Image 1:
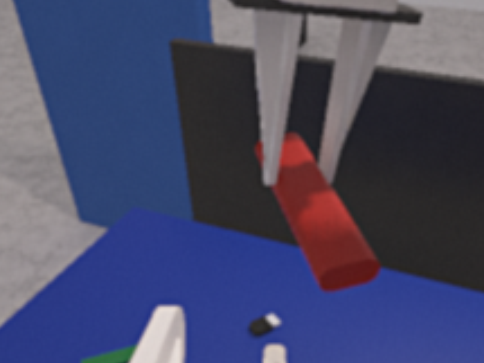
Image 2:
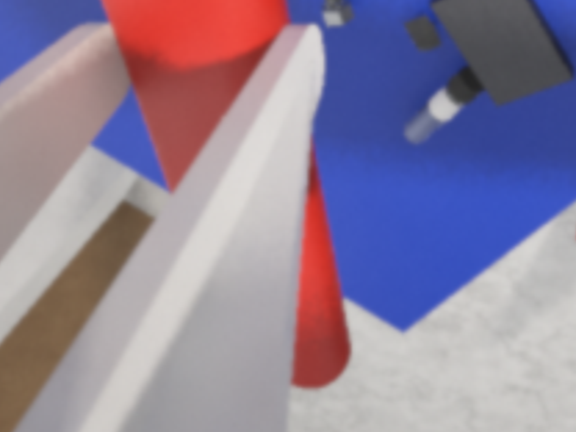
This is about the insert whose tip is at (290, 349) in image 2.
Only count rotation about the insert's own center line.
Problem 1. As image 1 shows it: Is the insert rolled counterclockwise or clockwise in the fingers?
Counterclockwise
